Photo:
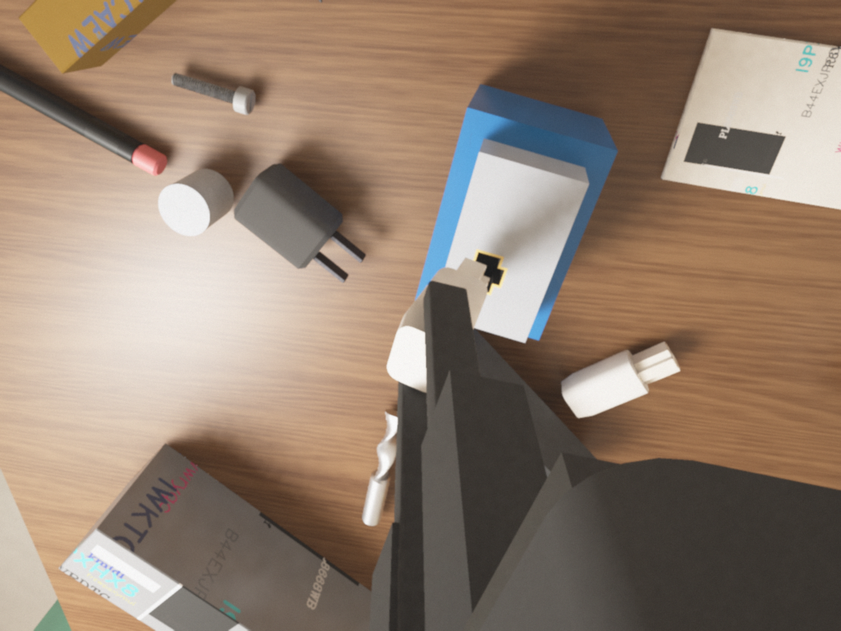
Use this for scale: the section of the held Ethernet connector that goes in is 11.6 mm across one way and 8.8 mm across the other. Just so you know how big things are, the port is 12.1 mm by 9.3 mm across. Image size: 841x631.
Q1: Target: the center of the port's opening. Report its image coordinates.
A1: (483, 272)
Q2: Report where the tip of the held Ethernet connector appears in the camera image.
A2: (470, 277)
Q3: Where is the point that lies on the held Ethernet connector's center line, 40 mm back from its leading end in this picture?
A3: (427, 345)
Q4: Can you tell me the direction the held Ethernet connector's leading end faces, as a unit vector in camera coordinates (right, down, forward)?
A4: [0.32, -0.45, 0.83]
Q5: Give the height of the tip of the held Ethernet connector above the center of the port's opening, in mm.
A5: 7.2 mm
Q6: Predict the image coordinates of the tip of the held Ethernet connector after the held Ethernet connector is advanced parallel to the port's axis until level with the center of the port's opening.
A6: (472, 267)
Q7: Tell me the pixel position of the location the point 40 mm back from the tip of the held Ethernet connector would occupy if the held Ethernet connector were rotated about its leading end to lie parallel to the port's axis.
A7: (453, 351)
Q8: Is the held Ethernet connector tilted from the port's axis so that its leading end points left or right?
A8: right
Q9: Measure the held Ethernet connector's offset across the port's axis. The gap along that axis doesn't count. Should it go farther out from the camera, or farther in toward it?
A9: Farther out from the camera, 0.9 mm.
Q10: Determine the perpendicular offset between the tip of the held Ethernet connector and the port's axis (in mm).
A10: 3.8 mm
